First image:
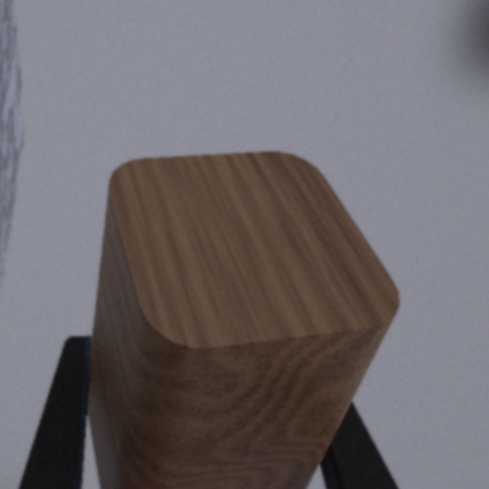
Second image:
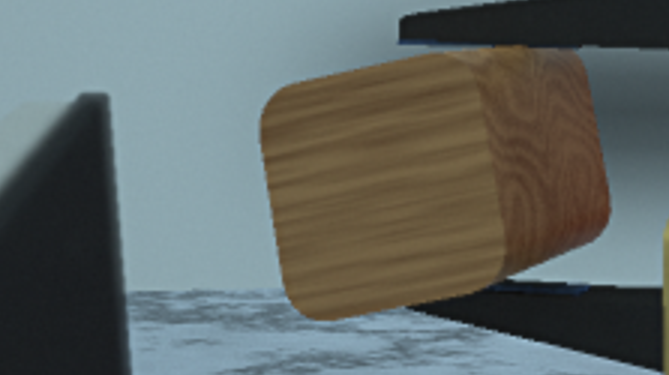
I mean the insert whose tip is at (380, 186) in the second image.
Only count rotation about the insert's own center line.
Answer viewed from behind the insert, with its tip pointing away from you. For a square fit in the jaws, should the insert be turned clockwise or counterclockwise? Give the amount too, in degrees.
Counterclockwise, 12°
